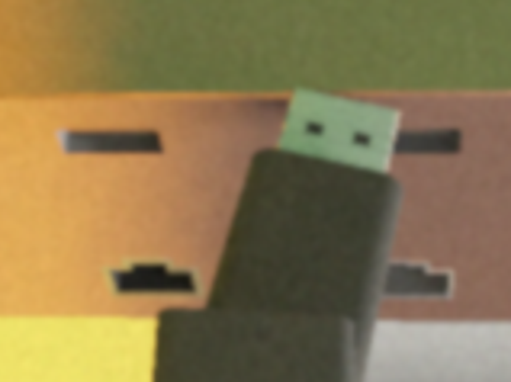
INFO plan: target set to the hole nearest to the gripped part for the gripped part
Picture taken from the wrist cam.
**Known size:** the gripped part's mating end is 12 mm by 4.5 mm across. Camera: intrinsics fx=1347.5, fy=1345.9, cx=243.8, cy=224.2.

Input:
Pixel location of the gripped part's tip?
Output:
[344, 111]

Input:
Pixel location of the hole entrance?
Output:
[408, 141]

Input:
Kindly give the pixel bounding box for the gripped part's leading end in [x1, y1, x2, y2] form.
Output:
[291, 86, 400, 136]

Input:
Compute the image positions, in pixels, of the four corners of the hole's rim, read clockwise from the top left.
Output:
[354, 129], [462, 129], [460, 153], [355, 153]

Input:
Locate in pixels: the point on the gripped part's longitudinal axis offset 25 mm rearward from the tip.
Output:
[300, 282]

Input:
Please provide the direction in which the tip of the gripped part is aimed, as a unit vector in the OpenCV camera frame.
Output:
[0.23, -0.75, 0.63]

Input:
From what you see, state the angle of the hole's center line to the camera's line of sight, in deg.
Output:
55 degrees

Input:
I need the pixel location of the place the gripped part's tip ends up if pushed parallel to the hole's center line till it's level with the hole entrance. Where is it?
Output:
[345, 101]

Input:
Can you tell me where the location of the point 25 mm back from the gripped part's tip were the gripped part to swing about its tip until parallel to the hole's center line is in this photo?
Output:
[339, 307]

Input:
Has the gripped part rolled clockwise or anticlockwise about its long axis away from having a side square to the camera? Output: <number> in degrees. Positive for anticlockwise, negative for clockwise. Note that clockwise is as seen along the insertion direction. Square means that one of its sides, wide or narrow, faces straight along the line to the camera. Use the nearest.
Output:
3

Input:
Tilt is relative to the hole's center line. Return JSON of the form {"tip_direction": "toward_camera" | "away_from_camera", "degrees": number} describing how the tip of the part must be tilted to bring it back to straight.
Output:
{"tip_direction": "toward_camera", "degrees": 9}

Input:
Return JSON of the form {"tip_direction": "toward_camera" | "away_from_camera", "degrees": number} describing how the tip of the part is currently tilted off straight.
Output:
{"tip_direction": "away_from_camera", "degrees": 9}

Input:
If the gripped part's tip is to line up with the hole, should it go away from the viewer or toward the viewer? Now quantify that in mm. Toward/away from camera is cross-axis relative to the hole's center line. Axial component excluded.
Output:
away, 7.8 mm

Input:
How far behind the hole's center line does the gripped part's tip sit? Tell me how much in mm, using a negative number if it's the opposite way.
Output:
-7.8

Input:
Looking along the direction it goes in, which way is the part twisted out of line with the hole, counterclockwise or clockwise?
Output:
It's twisted 9° clockwise out of line.

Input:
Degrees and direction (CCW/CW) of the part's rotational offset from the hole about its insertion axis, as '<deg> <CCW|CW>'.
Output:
9 CW

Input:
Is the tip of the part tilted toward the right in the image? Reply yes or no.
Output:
yes

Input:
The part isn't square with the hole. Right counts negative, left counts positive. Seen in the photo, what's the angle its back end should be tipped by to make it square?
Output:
-9°

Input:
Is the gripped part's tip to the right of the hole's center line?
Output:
no

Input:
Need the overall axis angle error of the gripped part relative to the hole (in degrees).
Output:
13 degrees
